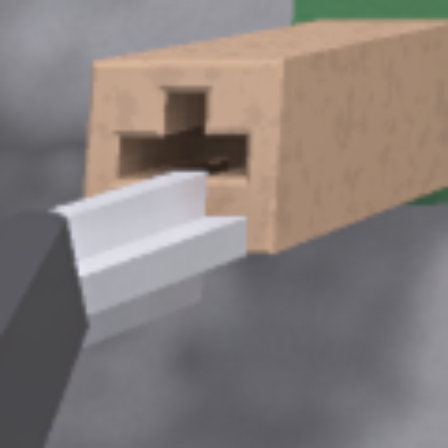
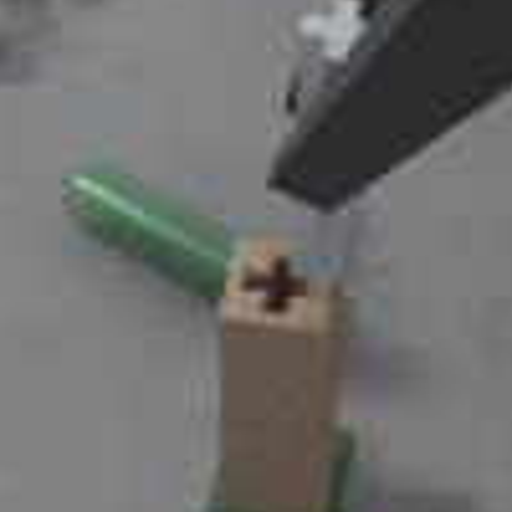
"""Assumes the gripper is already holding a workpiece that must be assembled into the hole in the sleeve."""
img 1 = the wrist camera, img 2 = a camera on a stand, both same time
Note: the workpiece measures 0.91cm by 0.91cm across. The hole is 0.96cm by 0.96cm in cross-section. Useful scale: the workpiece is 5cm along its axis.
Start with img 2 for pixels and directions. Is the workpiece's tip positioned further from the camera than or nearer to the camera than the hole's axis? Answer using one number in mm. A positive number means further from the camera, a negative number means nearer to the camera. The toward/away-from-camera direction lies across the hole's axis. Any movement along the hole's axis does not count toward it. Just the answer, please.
0.8
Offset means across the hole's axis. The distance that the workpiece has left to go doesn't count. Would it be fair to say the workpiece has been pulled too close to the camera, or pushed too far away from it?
pushed
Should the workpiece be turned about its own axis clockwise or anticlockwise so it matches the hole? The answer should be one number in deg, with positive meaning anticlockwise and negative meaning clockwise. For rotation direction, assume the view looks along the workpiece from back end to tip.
0
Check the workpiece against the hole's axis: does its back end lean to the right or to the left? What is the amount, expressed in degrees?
Right, 1 deg
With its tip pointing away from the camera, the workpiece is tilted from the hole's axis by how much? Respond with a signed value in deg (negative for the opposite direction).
7
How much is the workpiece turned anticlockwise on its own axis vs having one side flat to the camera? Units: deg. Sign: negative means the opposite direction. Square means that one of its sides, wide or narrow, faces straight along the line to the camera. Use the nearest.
-5
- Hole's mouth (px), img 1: (180, 157)
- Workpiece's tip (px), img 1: (187, 235)
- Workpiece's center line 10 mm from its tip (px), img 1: (108, 263)
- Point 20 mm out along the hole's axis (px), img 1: (48, 194)
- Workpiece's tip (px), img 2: (324, 271)
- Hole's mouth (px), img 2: (281, 283)
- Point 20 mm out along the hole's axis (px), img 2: (281, 180)
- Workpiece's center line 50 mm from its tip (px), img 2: (342, 28)
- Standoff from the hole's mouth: 1.7 mm
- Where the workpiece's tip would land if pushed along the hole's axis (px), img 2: (324, 279)
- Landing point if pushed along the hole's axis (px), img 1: (196, 232)
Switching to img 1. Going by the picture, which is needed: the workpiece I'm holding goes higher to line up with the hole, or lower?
higher
